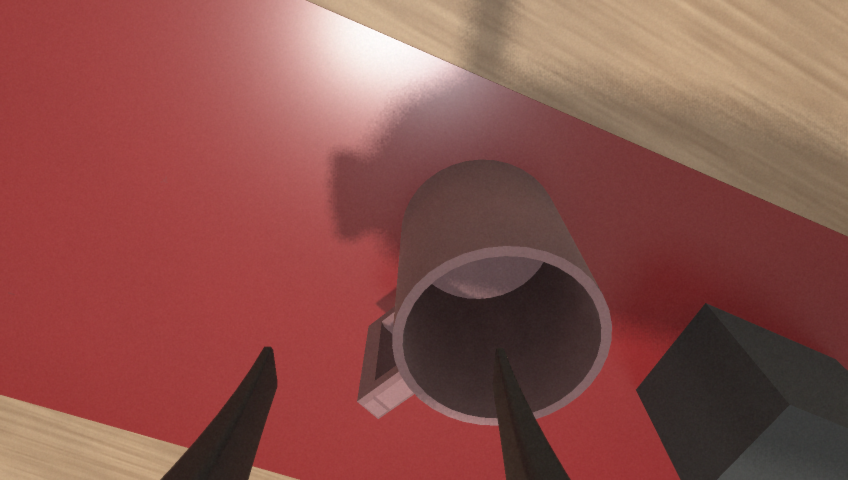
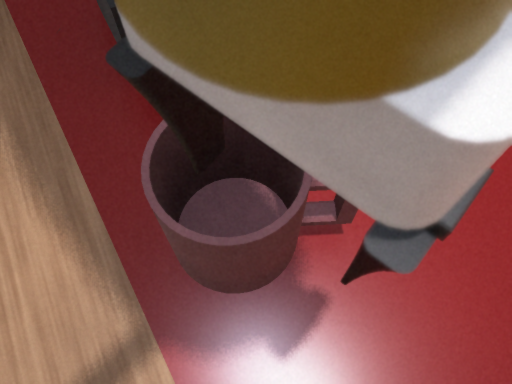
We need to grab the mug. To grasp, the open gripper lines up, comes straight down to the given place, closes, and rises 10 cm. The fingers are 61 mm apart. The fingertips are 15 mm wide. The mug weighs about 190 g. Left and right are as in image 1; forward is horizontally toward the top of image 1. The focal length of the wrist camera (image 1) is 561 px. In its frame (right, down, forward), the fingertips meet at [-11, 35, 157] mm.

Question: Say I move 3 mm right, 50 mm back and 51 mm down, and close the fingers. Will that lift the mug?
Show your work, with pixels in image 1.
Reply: Open fingertips: [327, 383] and [479, 384]
Their height above the table: 62 mm
Way in: a finger hits the mug at [485, 416].
Answer: No
